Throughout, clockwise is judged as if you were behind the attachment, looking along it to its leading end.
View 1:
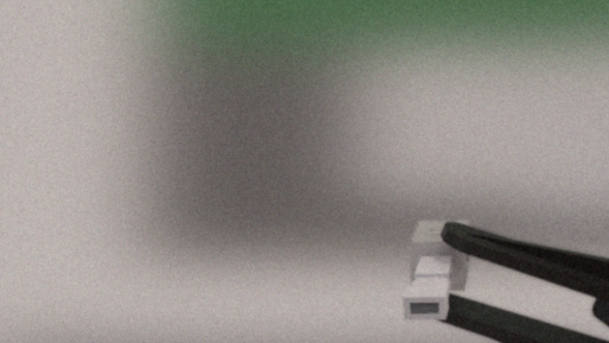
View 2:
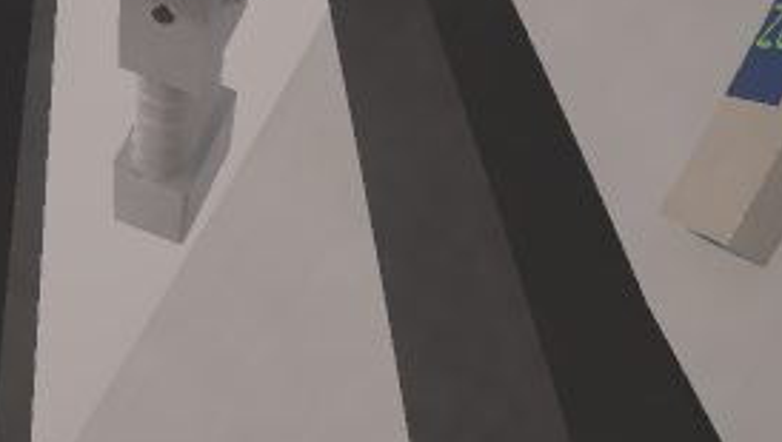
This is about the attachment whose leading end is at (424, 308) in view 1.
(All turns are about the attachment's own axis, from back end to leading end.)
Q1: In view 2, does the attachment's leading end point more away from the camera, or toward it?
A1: away
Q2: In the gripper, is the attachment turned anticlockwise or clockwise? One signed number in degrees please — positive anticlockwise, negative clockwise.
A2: -24
